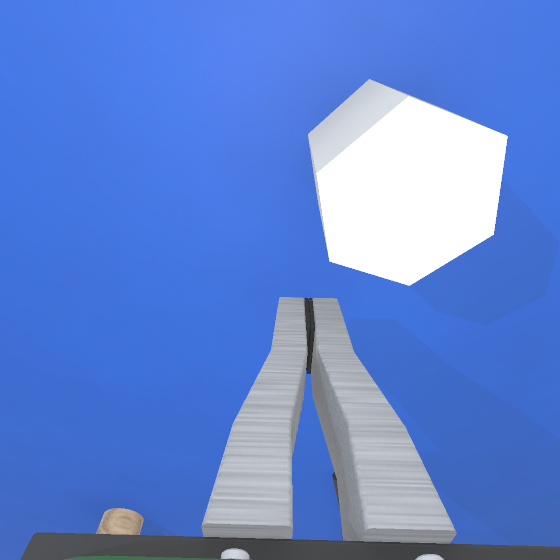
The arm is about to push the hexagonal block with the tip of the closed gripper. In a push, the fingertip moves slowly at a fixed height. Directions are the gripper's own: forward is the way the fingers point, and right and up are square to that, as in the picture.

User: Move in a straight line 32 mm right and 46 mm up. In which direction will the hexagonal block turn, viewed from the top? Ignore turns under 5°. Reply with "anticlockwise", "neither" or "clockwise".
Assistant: anticlockwise

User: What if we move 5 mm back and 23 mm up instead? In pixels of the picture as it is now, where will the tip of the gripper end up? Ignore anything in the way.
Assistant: [311, 279]

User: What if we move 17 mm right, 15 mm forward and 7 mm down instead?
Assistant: [344, 311]
